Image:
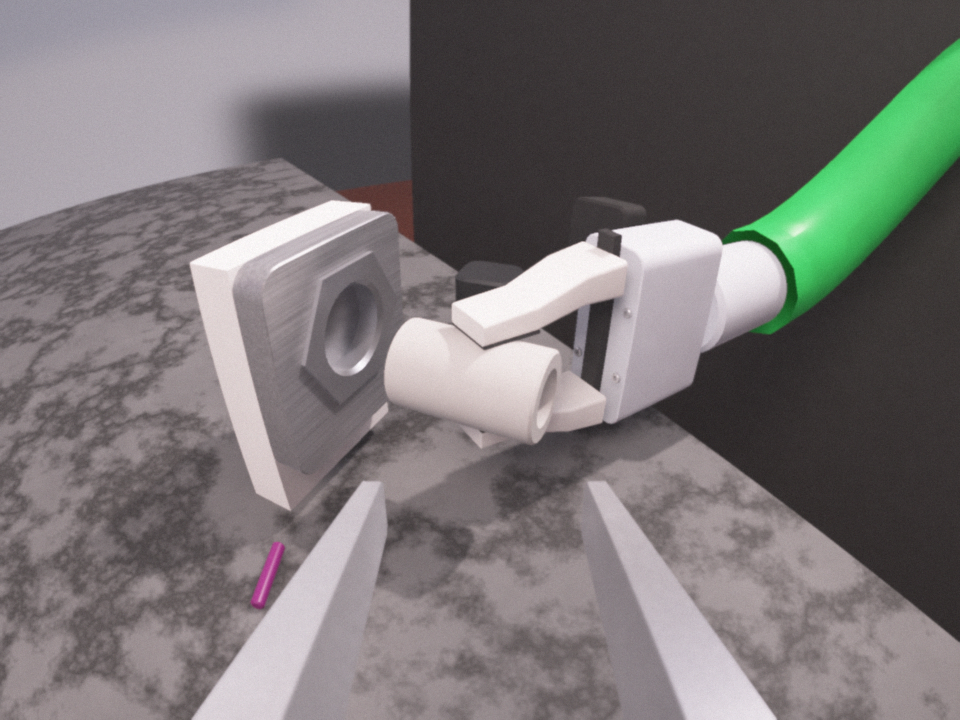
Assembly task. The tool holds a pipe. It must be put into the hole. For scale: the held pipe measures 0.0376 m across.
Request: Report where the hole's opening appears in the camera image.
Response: (355,328)
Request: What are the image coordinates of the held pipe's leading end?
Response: (409,361)
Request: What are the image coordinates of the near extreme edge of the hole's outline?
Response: (330,320)
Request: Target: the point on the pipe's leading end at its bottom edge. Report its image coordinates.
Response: (398,404)
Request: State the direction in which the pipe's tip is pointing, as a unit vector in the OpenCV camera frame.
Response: [-0.91, -0.23, 0.34]
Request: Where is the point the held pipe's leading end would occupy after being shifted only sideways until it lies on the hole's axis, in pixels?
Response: (407,341)
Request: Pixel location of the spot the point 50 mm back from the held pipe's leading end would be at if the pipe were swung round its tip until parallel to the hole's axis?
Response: (520,391)
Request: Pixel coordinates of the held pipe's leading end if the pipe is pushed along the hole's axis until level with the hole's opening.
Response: (358,348)
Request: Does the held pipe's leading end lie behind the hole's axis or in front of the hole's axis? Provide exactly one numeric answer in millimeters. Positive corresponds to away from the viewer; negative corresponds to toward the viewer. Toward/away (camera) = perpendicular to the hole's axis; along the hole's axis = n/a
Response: 6.3
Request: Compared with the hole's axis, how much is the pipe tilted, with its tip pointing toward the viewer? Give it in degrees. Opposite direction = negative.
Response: 0
